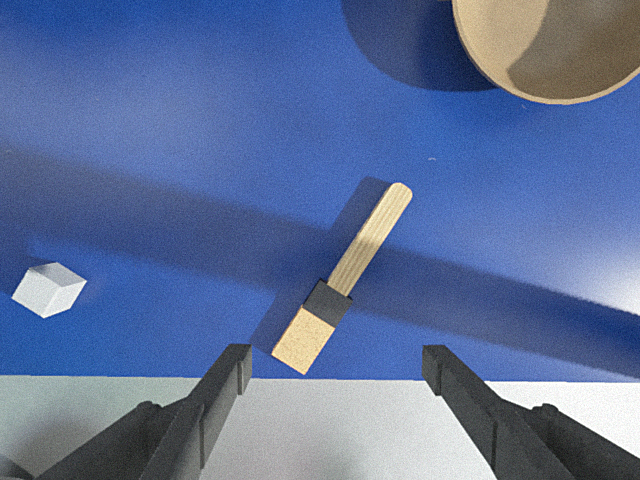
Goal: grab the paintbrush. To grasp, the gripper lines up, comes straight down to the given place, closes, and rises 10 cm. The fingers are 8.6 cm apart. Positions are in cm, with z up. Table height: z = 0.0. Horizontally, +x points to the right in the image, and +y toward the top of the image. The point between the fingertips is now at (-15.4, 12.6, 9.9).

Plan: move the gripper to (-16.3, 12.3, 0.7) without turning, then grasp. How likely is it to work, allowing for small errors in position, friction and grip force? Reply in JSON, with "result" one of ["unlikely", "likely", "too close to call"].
{"result": "likely"}
